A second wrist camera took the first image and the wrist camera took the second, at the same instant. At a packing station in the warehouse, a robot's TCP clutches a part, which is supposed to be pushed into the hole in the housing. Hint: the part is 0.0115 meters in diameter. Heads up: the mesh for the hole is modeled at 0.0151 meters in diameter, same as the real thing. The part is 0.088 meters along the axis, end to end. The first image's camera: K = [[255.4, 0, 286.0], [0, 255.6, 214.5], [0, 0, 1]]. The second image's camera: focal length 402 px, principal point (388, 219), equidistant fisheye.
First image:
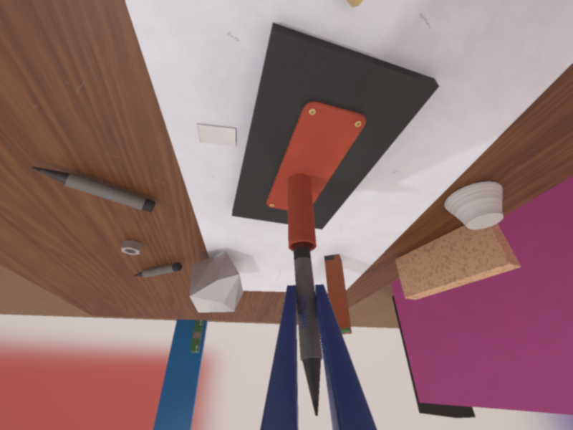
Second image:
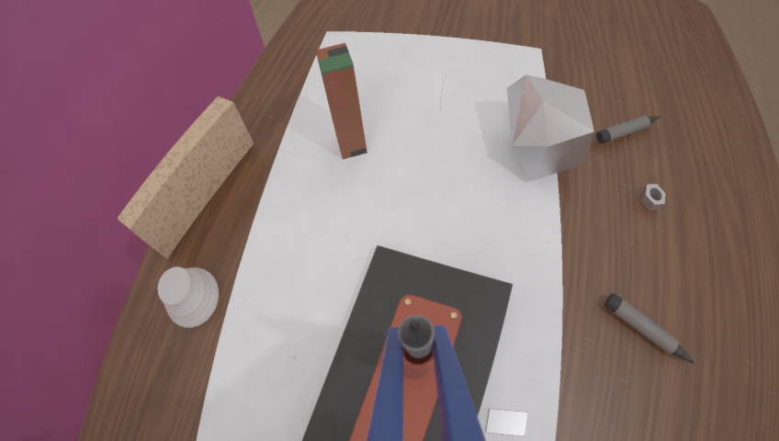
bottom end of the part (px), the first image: (301, 250)
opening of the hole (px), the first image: (302, 247)
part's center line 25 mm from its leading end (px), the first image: (304, 284)
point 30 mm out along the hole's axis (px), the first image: (304, 291)
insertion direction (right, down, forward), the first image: [-0.01, -0.83, 0.55]
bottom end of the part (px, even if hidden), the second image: (418, 346)
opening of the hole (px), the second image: (417, 348)
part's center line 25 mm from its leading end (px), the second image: (418, 342)
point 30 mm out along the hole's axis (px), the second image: (419, 336)
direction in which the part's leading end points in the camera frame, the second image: [0.09, 0.37, 0.92]
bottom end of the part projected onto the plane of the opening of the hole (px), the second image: (418, 346)
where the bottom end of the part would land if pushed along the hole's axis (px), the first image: (301, 247)

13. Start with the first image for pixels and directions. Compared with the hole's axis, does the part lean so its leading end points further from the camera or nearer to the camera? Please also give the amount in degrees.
6 deg further

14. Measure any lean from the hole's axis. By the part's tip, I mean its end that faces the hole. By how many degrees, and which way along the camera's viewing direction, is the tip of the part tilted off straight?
6° away from the camera

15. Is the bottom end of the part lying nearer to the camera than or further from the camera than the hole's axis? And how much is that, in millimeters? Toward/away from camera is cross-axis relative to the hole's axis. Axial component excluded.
0.9 mm further

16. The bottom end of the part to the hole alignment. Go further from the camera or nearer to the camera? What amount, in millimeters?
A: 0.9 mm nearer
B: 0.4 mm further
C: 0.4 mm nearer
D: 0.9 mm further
A
